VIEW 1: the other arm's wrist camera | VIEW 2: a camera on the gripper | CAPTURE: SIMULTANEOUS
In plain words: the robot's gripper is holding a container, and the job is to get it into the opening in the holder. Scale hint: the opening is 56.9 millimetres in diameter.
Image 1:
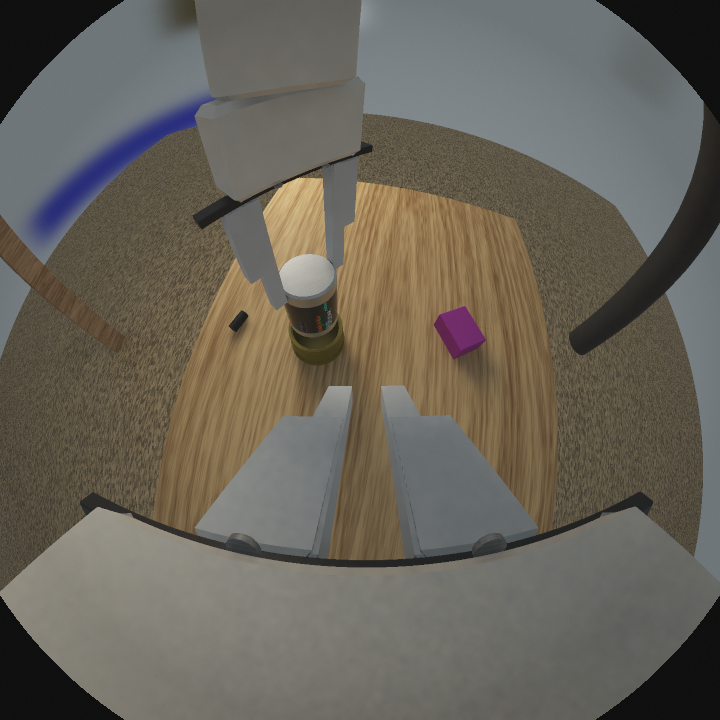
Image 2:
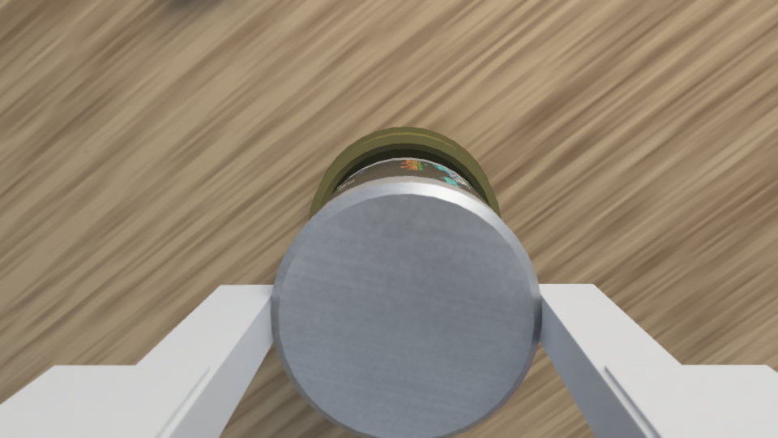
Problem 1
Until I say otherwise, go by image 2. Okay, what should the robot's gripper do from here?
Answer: It's lined up and straight, so push it straight in.
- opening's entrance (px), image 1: [315, 327]
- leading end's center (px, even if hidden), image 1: [313, 316]
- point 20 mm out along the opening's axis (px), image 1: [313, 318]
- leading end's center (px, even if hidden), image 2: [405, 246]
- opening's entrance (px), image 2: [404, 232]
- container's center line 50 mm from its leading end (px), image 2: [405, 288]
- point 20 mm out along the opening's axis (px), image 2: [404, 243]
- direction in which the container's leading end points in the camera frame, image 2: [0.02, -0.16, 0.99]
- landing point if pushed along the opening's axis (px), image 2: [405, 232]
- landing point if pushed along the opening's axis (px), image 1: [315, 327]
